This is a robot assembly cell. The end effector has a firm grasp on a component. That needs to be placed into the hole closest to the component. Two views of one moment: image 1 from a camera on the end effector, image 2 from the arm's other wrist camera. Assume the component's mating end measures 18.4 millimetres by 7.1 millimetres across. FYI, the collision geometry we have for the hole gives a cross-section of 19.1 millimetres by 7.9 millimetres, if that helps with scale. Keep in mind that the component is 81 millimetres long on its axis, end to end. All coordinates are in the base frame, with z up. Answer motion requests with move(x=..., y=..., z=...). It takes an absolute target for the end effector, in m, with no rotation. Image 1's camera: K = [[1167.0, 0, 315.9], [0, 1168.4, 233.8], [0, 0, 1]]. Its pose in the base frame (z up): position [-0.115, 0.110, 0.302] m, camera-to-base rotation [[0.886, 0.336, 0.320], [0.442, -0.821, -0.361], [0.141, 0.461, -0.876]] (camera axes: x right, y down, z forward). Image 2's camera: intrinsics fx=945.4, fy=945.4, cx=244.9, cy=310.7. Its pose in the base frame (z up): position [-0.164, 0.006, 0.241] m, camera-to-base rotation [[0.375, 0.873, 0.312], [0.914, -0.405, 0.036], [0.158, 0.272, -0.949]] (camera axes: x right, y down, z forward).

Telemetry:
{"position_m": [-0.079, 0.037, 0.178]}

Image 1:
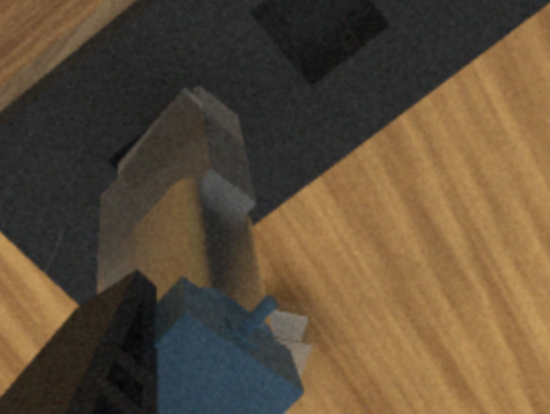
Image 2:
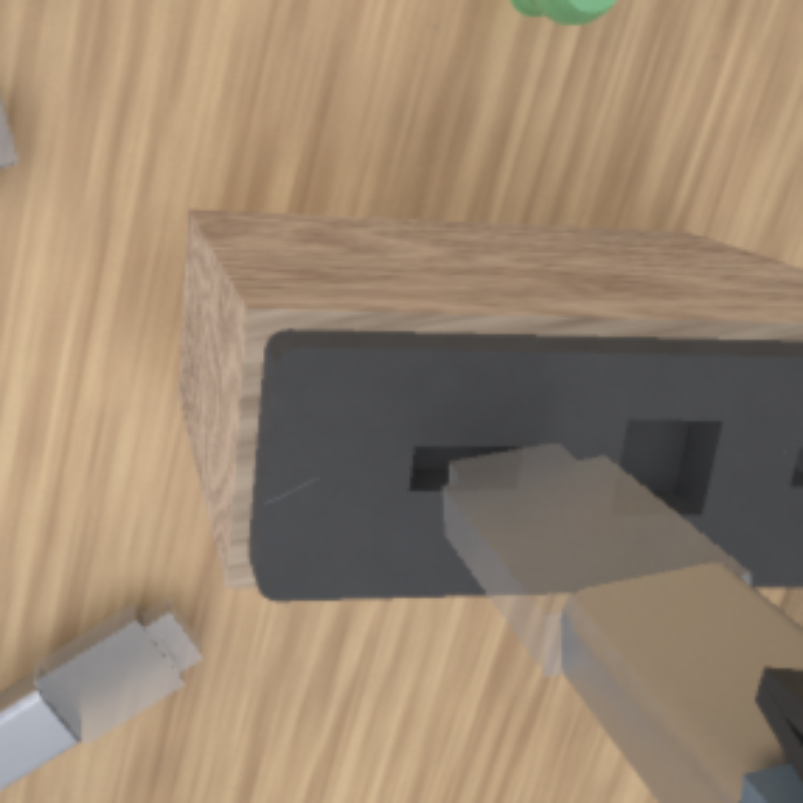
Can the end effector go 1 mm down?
move(x=-0.079, y=0.037, z=0.177)

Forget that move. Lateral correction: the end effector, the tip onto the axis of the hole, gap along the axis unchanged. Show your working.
Now at [-0.079, 0.037, 0.178]
Move by [0.001, -0.004, 0.000]
x: -0.079 + 0.001 = -0.078
y: 0.037 - 0.004 = 0.033
z: 0.178 + 0.000 = 0.178
Answer: move(x=-0.078, y=0.033, z=0.178)
